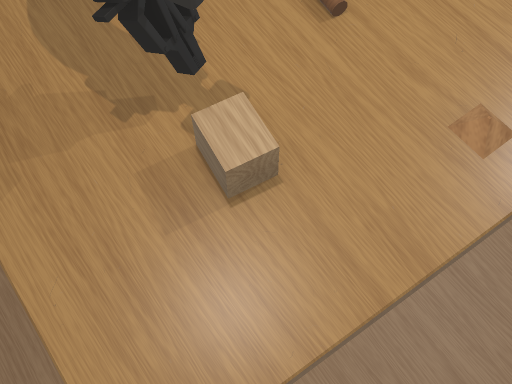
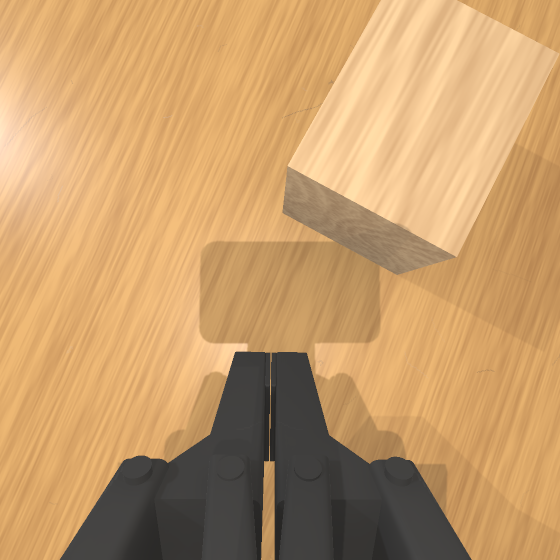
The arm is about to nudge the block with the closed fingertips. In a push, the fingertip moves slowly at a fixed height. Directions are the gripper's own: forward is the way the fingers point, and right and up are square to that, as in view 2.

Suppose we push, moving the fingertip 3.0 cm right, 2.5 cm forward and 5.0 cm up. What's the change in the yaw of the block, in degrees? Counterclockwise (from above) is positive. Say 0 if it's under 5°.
0

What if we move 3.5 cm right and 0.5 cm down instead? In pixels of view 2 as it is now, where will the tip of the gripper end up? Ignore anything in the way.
(392, 404)

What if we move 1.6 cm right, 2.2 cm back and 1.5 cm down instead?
(337, 499)

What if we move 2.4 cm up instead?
(271, 309)
